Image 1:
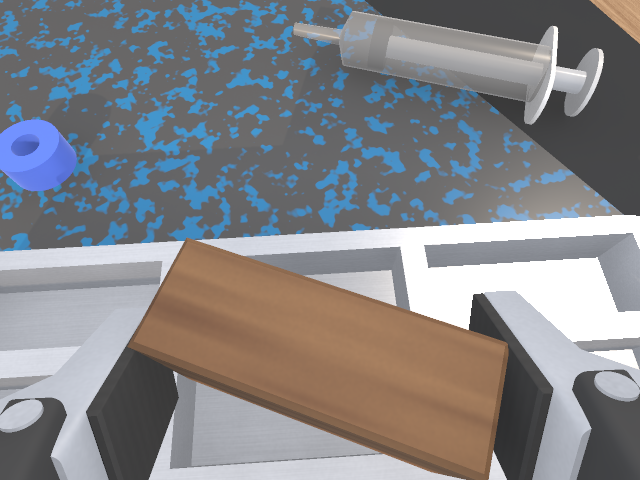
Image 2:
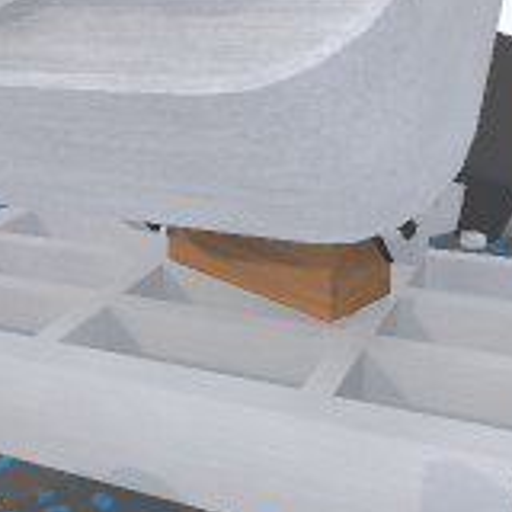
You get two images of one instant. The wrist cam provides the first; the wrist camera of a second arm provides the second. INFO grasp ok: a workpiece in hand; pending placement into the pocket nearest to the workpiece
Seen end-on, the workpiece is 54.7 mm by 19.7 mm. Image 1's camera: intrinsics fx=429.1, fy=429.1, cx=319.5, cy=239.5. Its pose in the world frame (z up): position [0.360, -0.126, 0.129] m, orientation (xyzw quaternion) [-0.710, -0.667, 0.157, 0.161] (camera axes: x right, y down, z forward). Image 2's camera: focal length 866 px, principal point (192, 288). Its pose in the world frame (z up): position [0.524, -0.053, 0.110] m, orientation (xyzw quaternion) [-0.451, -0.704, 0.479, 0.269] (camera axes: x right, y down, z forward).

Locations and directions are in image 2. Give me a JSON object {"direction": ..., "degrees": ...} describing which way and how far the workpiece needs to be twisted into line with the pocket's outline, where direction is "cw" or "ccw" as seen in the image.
{"direction": "ccw", "degrees": 23}
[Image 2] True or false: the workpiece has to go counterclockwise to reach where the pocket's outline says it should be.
True.
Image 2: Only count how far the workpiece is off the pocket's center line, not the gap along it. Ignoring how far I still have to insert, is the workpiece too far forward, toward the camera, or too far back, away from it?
It's too far back.
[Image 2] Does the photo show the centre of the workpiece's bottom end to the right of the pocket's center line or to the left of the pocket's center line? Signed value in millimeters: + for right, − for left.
+7
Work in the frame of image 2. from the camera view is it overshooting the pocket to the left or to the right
to the right
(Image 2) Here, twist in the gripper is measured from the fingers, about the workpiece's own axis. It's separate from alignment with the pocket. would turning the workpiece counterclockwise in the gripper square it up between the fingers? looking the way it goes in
yes
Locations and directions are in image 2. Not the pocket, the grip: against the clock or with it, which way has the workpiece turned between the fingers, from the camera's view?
with
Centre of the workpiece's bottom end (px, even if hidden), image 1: (320, 378)
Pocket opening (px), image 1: (299, 407)
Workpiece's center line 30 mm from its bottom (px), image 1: (318, 351)
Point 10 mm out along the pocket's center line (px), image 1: (297, 402)
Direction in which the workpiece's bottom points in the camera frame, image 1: [0.01, 0.44, 0.90]
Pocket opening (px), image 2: (244, 293)
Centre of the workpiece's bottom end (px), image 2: (271, 278)
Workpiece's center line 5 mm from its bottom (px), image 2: (271, 259)
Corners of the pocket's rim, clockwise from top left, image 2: (121, 293), (162, 263), (371, 292), (344, 329)
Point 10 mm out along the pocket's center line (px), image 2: (243, 254)
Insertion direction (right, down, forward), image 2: [0.05, 0.92, 0.40]
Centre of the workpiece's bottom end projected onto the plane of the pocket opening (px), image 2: (272, 287)
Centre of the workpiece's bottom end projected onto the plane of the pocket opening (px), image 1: (320, 380)
